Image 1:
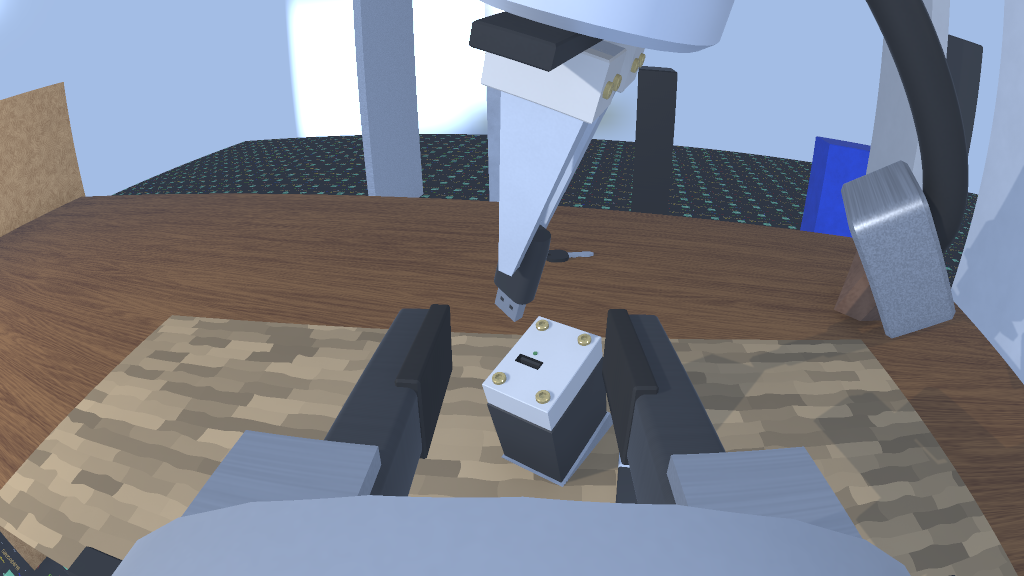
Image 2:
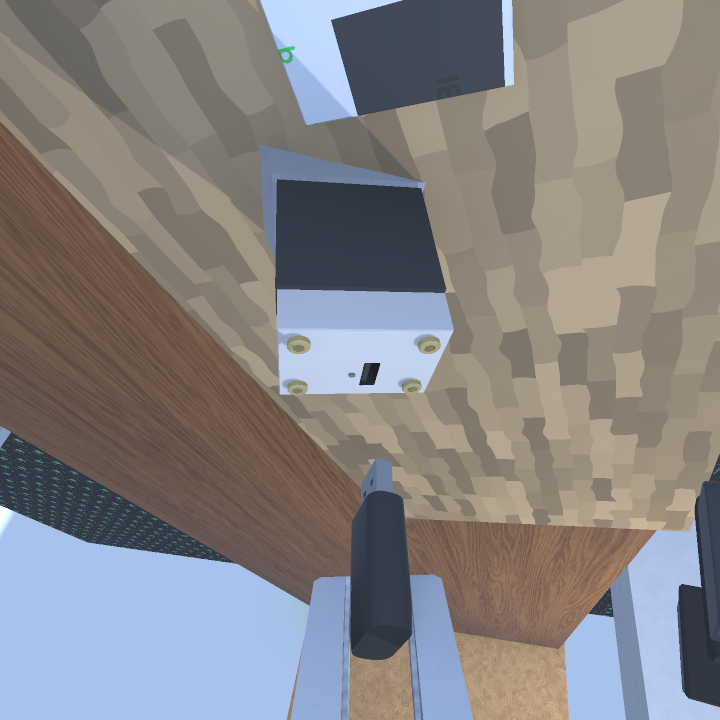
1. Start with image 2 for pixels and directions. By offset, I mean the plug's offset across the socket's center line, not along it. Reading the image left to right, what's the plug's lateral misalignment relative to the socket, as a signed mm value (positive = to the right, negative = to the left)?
-1.3 mm
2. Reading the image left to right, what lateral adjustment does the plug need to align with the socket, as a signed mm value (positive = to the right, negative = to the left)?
+1.3 mm
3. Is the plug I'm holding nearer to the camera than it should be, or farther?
It's farther than it should be.
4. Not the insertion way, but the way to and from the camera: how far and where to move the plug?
5.1 mm closer to the camera
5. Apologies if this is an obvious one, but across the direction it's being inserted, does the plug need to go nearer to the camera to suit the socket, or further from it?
nearer
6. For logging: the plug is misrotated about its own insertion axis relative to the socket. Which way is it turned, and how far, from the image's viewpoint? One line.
clockwise 13 degrees
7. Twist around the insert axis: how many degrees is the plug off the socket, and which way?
13°, clockwise
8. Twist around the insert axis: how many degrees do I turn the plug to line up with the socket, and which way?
13°, counterclockwise
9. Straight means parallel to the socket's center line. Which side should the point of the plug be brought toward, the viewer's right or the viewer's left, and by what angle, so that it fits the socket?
The viewer's left, 4°
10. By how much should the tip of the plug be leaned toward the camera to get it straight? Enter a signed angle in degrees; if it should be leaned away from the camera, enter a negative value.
20°
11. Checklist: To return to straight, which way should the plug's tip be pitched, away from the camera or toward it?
The tip should be pitched 20° toward the camera.
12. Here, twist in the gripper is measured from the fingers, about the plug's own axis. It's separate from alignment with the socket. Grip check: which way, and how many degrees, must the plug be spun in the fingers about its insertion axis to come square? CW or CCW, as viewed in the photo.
CCW 21°
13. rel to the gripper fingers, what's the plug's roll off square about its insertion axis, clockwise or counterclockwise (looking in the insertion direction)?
clockwise
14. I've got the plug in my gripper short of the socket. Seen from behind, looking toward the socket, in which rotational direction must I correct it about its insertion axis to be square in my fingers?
Counter-clockwise
